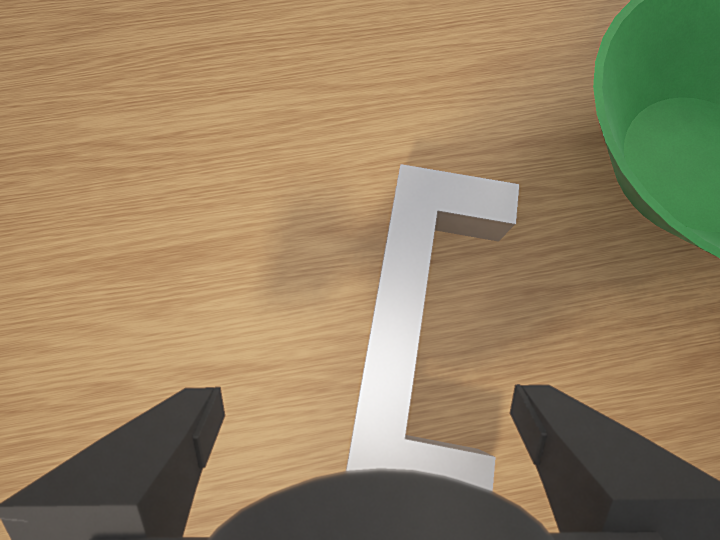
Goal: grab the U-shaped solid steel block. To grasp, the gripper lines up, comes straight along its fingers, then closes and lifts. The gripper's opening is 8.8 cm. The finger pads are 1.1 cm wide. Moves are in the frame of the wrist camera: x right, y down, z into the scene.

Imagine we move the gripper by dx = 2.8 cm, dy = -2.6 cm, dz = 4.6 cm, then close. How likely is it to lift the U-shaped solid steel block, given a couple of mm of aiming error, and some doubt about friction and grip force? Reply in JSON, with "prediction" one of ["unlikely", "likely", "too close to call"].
{"prediction": "likely"}
